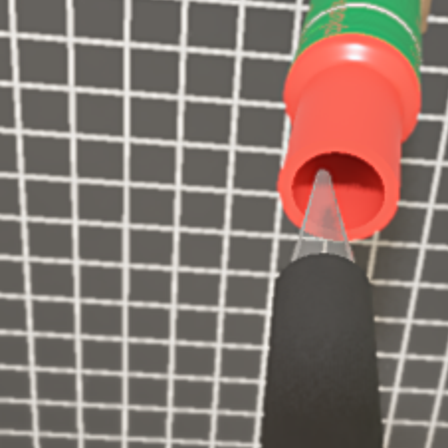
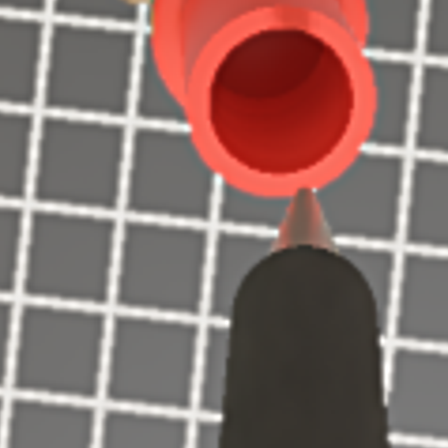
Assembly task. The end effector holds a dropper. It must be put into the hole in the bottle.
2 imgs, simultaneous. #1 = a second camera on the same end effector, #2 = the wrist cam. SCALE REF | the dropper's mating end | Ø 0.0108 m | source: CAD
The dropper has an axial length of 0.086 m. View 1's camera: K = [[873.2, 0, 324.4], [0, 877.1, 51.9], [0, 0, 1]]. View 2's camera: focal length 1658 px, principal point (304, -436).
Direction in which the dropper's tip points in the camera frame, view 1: [0.00, -0.41, 0.91]

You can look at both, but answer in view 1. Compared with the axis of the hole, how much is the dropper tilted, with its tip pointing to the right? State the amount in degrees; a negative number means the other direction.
-5.5

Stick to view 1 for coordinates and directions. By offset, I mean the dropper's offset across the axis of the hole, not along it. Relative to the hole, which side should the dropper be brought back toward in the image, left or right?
Right

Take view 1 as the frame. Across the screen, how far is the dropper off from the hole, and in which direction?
3 mm to the left
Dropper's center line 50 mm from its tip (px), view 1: (322, 403)
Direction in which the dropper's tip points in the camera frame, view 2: [0.00, 0.00, 1.00]
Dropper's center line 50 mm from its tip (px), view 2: (304, 427)

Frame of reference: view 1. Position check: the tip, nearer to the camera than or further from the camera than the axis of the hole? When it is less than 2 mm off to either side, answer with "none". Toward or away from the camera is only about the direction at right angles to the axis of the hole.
Nearer

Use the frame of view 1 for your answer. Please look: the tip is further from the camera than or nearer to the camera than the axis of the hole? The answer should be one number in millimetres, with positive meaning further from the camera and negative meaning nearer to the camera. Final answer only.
-8

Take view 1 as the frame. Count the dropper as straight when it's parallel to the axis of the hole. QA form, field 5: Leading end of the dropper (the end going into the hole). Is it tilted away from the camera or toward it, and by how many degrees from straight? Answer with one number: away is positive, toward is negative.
1.9°

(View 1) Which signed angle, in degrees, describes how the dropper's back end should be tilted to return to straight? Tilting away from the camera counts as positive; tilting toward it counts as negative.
+1.9°
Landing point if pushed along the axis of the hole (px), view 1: (327, 152)
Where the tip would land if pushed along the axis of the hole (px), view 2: (298, 172)
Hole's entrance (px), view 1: (338, 191)
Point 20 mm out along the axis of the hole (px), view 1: (327, 262)
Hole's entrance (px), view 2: (281, 101)
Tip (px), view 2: (304, 195)
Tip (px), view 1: (323, 175)
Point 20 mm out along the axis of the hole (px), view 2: (297, 158)
